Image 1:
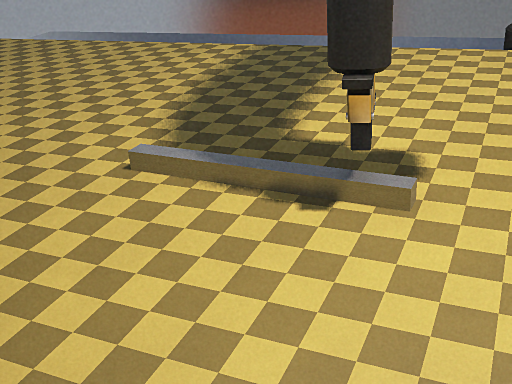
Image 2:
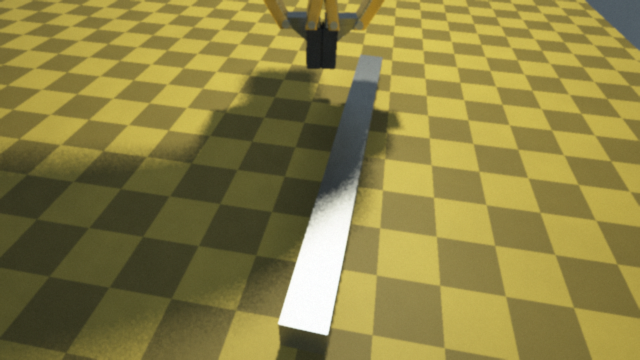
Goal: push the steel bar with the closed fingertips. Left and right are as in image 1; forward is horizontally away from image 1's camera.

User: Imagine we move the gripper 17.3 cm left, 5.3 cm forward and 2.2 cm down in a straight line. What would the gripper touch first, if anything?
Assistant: The steel bar
